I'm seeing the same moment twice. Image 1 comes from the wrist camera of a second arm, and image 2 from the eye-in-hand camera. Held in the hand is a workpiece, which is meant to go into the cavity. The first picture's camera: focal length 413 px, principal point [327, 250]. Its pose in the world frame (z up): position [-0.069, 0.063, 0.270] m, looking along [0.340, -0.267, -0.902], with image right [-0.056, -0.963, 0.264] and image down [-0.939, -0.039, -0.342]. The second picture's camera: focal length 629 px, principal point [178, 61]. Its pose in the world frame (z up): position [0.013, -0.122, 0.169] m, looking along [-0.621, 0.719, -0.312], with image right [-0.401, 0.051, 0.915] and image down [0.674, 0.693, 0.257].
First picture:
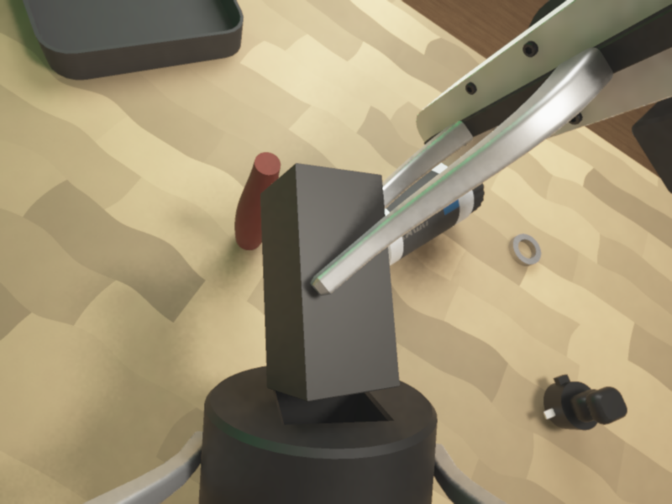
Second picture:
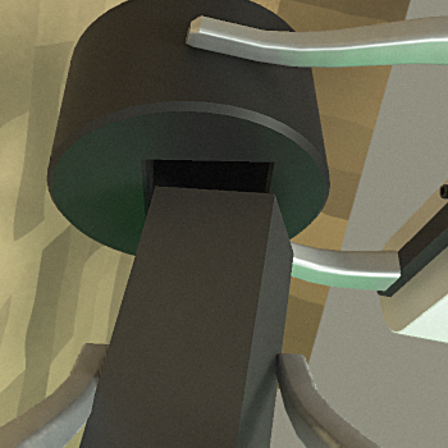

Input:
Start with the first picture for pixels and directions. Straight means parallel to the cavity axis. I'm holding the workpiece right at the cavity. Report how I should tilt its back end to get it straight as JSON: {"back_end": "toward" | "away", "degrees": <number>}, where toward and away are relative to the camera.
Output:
{"back_end": "toward", "degrees": 10}
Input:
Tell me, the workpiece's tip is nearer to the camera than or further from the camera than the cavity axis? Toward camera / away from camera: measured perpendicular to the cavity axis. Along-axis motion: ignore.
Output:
Nearer
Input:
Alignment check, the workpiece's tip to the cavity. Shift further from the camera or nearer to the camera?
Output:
Further
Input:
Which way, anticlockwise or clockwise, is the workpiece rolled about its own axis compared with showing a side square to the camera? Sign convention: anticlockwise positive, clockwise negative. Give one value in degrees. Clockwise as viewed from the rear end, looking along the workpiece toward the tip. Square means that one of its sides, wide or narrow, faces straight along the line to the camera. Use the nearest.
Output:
28
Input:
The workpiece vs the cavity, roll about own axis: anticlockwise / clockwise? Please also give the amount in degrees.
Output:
Anticlockwise, 15°
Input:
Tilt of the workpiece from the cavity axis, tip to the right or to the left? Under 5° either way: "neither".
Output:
Right
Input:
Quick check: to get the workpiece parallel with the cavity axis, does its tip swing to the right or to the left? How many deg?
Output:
Left, 7°
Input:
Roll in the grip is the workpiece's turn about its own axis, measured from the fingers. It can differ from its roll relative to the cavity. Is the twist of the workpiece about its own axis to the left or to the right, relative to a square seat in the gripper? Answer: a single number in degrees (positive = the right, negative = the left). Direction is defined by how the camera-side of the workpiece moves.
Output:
16
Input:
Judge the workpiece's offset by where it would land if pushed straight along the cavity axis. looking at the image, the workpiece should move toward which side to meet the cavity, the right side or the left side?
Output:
the left side
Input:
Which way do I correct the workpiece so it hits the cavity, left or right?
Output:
left
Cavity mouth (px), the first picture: [327, 400]
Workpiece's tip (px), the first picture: [330, 387]
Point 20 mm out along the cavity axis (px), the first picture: [331, 339]
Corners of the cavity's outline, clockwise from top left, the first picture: [274, 384], [358, 383], [390, 419], [285, 423]
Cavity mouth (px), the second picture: [205, 197]
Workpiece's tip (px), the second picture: [227, 219]
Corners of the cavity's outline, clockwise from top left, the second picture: [144, 161], [270, 164], [259, 229], [149, 226]
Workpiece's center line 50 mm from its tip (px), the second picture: [183, 432]
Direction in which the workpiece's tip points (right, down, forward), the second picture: [0.23, -0.74, 0.63]
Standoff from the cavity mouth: 6.2 mm
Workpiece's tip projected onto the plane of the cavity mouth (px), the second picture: [226, 199]
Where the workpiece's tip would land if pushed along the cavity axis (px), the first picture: [329, 407]
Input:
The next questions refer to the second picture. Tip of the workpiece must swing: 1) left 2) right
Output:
1
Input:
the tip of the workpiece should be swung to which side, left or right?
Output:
left
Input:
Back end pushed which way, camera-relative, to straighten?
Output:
Toward the camera.
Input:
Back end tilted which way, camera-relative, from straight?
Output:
Away from the camera.
